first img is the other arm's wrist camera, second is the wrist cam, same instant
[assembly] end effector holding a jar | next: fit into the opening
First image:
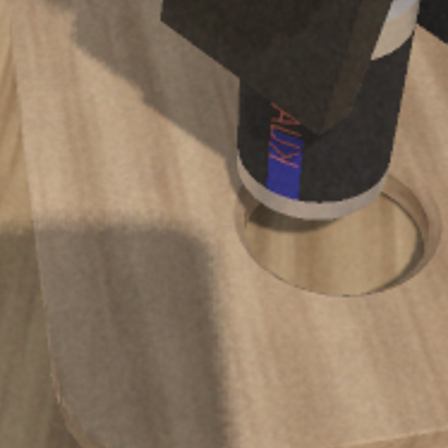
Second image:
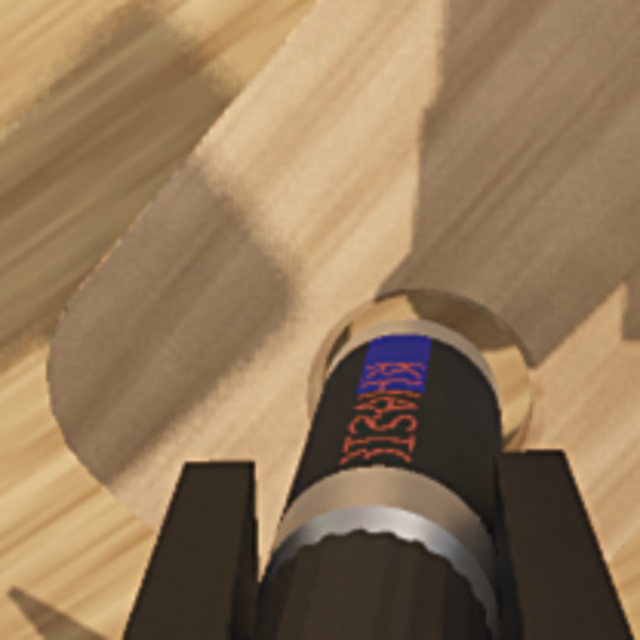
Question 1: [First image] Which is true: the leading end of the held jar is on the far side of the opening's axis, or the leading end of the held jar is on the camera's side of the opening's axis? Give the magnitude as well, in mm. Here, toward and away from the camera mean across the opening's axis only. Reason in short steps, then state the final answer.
The first image: leading end at [311, 174], opening at [338, 215]
The second image: leading end at [413, 395], opening at [424, 404]
Let g be the gap along the axis, d the offset away from the first image's camera, and s the offset to the right in the first image
s ≈ -4.4 mm
In the first image it looks 5.2 mm out along the axis: 0.7 g + 0.72 d + 0.01 s = 5.2
In the second image it looks -0.8 mm out along the axis: 0.54 g - 0.54 d + 0.65 s = -0.8
Solving: g = 5.6 mm, d = 1.8 mm
=> Far side, 1.8 mm
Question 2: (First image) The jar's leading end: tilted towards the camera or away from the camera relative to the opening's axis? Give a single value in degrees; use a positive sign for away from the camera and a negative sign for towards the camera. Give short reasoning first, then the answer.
Leading end at [311, 174]
10 mm back along its center line: [317, 120]
If it were straight, that would be at [316, 119]
The difference has a component of 0.2 px towards the camera
At about 5.07 px/mm, that's 0.2 / 5.07 = 0.0 mm
Its back end leans asin(0.0 / 10) = 0° that way
=> 0
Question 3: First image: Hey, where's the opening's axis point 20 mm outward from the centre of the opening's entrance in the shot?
[352, 107]
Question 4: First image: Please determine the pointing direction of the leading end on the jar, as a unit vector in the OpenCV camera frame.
[-0.07, 0.58, 0.81]
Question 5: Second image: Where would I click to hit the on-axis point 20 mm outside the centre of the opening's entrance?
[408, 518]
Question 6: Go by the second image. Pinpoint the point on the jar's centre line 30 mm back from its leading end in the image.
[380, 596]
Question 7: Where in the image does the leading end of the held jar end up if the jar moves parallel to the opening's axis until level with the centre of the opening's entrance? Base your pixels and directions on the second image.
[418, 368]
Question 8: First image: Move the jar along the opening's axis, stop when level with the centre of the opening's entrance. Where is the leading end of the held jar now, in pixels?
[308, 203]
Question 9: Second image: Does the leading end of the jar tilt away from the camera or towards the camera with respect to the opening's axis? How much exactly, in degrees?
0°
